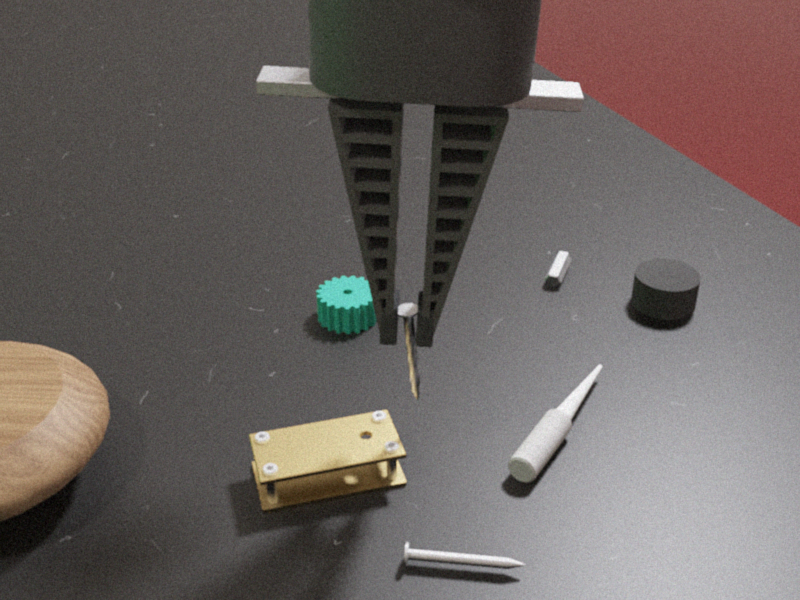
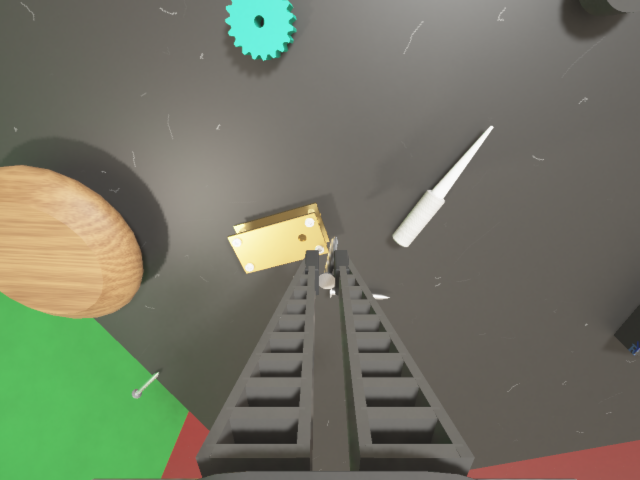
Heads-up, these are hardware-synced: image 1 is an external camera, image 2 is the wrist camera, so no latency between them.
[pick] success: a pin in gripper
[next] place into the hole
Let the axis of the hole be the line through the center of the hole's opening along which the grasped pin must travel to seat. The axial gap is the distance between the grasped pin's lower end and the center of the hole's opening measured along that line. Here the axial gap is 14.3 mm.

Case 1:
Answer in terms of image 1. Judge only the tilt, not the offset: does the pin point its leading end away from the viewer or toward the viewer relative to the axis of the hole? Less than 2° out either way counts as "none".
none
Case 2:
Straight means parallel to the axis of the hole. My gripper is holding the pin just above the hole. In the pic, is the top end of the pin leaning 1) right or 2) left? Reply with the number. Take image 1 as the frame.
2
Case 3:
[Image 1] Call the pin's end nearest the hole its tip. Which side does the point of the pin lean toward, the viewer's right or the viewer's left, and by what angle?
The viewer's right, 5°
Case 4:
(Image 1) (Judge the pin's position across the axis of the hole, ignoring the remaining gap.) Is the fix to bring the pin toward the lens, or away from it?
Toward the lens, 8.1 mm.
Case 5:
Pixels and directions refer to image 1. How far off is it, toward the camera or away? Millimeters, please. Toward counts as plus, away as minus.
-8.1 mm
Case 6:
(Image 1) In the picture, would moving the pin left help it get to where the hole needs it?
Yes
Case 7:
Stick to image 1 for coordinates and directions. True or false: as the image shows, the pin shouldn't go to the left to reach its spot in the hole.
False
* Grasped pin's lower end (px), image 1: (417, 399)
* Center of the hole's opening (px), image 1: (366, 435)
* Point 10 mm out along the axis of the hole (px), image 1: (365, 418)
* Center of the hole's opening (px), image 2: (302, 237)
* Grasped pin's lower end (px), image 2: (335, 236)
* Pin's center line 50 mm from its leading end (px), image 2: (326, 281)
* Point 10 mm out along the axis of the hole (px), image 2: (301, 244)
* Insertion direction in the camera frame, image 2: [0.05, -0.49, 0.87]
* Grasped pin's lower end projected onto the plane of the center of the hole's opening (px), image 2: (335, 226)
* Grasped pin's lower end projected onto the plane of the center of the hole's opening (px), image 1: (417, 423)
